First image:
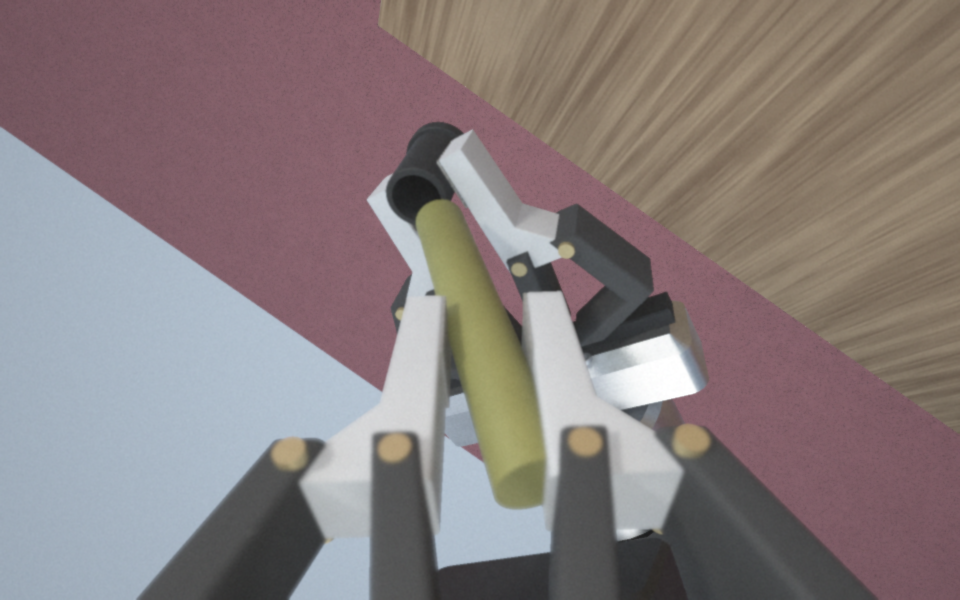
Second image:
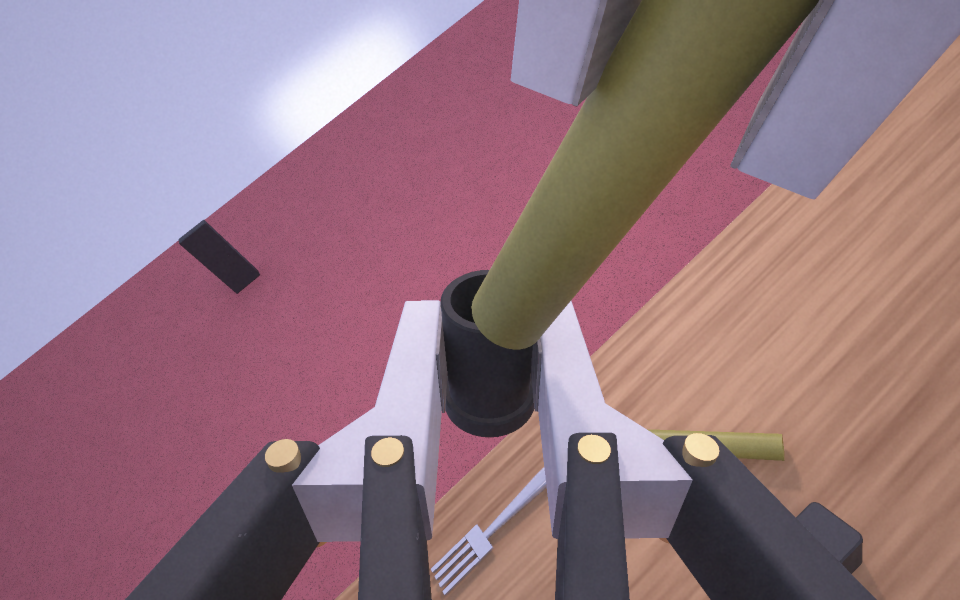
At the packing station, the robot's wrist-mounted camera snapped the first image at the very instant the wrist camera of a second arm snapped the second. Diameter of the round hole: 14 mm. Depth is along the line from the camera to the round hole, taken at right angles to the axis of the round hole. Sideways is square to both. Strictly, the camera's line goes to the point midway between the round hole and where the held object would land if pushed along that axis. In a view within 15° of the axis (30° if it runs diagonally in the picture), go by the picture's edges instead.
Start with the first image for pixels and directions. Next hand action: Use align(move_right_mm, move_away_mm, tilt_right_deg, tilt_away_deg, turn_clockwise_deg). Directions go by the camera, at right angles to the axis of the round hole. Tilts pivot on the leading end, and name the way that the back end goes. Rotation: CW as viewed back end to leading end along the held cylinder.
align(-8.5, -1.2, -21, 11, 0)
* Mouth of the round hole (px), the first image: (416, 198)
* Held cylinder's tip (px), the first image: (439, 221)
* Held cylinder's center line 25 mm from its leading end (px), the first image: (458, 273)
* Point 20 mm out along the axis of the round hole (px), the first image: (395, 237)
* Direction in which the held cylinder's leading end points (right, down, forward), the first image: [-0.24, -0.61, 0.76]
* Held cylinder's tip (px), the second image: (508, 315)
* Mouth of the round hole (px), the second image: (487, 298)
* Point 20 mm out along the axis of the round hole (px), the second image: (486, 205)
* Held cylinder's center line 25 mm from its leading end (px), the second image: (575, 218)
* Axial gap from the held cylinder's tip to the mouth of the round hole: 3 mm
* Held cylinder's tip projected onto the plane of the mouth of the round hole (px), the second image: (508, 327)
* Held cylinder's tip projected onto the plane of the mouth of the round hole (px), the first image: (442, 216)
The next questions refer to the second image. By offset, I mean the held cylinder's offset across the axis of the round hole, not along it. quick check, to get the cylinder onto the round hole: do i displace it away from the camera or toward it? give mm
away from the camera, 8 mm
